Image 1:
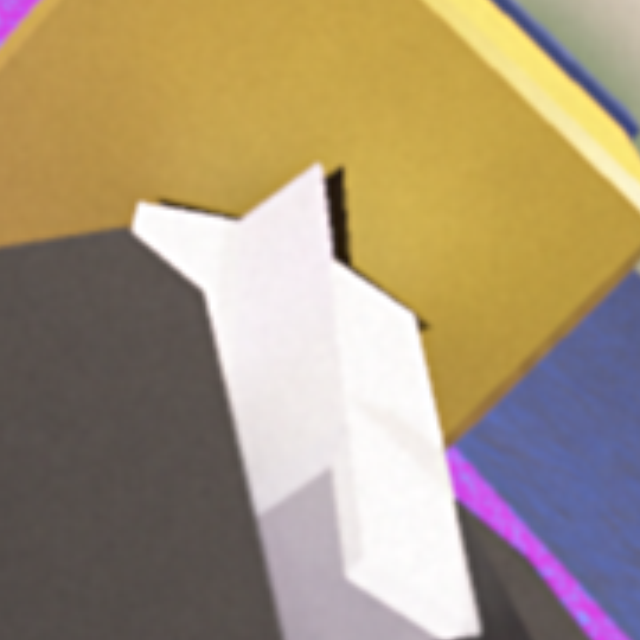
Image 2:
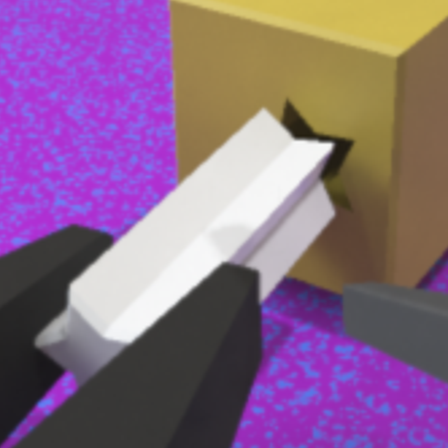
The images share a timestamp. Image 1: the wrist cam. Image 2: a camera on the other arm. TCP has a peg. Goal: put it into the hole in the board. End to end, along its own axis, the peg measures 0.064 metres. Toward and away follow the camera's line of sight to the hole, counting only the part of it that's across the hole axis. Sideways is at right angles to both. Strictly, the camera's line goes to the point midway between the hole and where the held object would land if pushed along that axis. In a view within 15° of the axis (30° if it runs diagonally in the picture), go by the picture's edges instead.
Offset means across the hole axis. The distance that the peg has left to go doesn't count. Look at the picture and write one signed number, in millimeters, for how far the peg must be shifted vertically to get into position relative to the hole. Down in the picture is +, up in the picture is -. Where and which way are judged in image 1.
+1 mm
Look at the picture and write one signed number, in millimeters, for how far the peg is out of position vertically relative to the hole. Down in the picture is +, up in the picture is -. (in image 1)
-1 mm
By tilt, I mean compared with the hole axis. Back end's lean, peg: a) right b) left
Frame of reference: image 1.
a
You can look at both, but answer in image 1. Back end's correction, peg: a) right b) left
b
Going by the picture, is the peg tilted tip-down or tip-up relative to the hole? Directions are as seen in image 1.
tip-up
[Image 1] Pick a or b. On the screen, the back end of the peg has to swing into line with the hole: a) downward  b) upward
b
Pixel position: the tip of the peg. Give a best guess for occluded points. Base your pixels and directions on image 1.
[258, 298]
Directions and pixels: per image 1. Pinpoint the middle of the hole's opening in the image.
[275, 306]
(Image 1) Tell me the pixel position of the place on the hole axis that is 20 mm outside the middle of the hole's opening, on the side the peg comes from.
[260, 365]
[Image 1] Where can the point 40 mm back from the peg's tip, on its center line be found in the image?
[258, 469]
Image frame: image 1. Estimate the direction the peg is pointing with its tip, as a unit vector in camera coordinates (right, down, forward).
[0.00, -0.36, 0.93]
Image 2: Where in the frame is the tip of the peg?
[288, 165]
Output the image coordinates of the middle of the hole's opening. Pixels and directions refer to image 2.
[304, 161]
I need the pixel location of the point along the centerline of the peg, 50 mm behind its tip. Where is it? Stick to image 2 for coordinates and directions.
[148, 310]
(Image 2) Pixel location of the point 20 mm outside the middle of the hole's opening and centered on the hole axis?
[248, 209]
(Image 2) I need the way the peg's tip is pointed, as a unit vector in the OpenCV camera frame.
[0.37, -0.42, 0.83]
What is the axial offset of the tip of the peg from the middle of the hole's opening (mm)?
3 mm
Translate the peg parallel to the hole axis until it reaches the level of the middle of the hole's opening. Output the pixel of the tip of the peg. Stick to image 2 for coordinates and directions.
[296, 158]
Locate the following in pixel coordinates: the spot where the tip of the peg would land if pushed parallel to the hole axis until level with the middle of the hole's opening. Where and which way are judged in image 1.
[261, 290]
